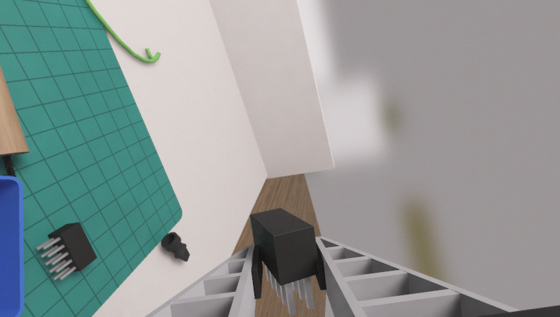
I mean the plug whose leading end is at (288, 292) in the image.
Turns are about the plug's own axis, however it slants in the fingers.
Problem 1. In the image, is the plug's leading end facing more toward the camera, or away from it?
Away

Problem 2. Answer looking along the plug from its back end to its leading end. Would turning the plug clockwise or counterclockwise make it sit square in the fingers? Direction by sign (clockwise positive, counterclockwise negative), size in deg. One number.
17

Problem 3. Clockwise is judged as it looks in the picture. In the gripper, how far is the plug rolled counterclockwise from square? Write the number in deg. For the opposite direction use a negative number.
17

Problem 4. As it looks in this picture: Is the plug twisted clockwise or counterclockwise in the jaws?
Counterclockwise
